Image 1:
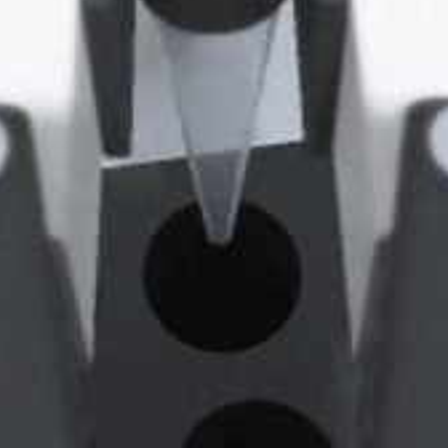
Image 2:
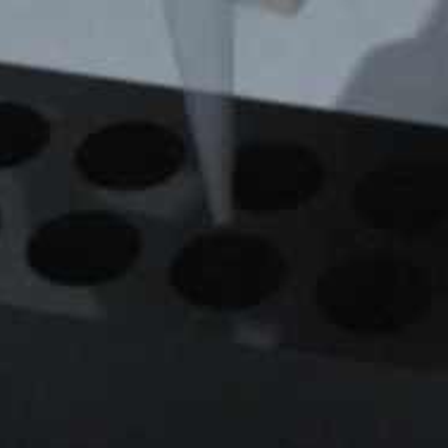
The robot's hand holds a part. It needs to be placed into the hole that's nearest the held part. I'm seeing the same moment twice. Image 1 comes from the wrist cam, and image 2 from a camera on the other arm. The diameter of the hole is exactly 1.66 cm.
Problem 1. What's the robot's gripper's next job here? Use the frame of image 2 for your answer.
It's lined up and straight, so slide it straight in.
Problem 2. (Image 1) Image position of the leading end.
(219, 233)
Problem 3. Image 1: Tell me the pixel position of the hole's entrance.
(221, 272)
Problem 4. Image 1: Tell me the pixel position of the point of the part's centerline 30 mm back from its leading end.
(215, 73)
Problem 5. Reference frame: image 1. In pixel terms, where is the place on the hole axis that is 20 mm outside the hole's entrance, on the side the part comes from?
(220, 182)
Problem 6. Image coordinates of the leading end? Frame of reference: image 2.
(222, 220)
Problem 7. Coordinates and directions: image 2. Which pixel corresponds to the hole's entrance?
(227, 270)
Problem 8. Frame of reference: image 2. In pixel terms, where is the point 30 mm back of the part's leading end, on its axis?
(201, 26)
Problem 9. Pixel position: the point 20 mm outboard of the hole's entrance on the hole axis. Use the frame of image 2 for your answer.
(214, 152)
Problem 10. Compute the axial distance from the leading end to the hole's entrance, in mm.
9 mm
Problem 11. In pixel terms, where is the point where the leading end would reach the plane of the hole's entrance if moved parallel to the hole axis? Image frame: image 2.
(228, 271)
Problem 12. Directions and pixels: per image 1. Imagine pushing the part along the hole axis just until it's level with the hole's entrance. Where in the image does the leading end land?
(220, 271)
